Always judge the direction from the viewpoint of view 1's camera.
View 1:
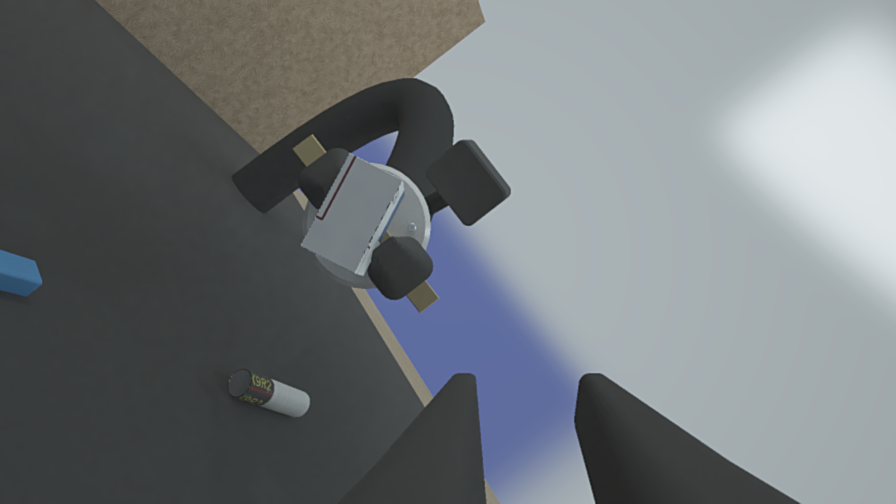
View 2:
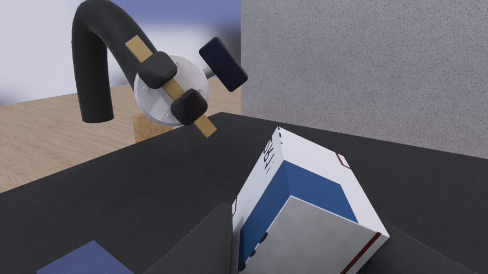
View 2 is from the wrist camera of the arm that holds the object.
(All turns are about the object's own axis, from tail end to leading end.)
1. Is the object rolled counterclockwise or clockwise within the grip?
Counterclockwise
